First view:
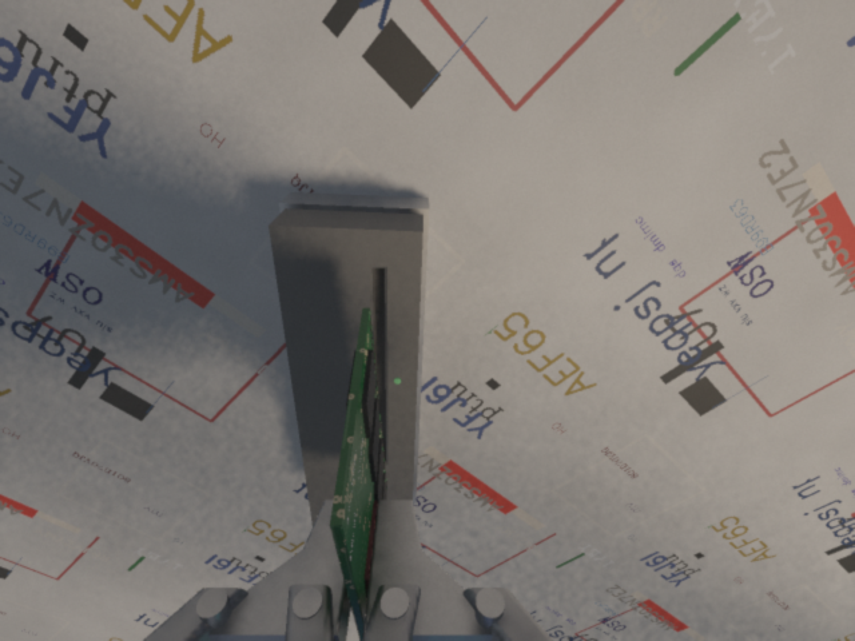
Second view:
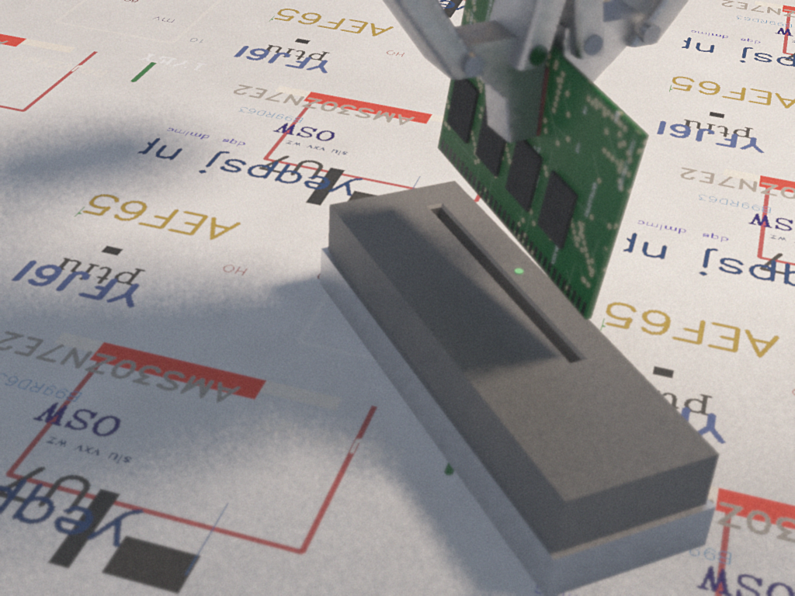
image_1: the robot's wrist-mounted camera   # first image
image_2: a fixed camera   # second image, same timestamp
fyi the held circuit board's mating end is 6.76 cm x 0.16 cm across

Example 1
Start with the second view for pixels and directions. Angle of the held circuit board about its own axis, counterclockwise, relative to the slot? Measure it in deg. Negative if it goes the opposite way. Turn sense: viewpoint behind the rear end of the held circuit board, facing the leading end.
2
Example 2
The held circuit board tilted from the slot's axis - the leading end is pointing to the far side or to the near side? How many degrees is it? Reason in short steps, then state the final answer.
If it were straight, the held circuit board would be seen about 58° from end-on
It's seen about 54° from end-on
Its rear end leans 58 - 54 = 4° to the near side, so its leading end points to the far side
So: 4° to the far side
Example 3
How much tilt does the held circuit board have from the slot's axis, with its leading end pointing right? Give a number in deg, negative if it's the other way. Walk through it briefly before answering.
Leading end at (508, 227)
30 mm back along its center line: (535, 119)
If it were straight, that would be at (523, 111)
The difference has a component of 12.8 px right
At about 4.59 px/mm, that's 12.8 / 4.59 = 2.8 mm
Its rear end leans asin(2.8 / 30) = 5° that way, so its leading end points left
So: -5
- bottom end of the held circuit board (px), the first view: (377, 412)
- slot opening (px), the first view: (380, 379)
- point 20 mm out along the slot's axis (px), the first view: (372, 429)
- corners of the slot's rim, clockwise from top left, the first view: (371, 268), (384, 269), (386, 463), (376, 463)
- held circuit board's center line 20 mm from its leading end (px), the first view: (371, 482)
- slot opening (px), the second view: (500, 276)
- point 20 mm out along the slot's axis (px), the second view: (509, 204)
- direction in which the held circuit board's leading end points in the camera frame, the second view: [-0.14, 0.75, 0.64]
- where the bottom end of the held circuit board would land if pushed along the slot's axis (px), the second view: (502, 276)
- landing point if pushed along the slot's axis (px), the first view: (381, 380)
